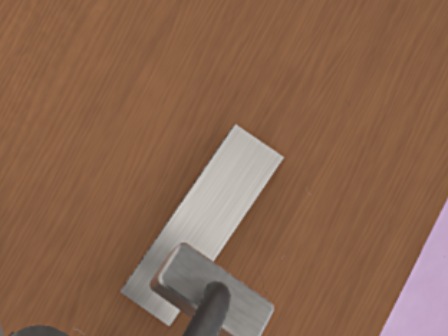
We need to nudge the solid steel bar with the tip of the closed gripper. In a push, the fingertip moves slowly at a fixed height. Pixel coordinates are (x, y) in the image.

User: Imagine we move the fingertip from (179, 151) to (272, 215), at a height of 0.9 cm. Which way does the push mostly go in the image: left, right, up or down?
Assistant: right

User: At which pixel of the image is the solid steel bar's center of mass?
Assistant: (201, 223)

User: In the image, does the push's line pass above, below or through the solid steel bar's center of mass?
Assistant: Above it

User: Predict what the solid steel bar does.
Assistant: It slides, and turns clockwise by about 45° (seen from above).
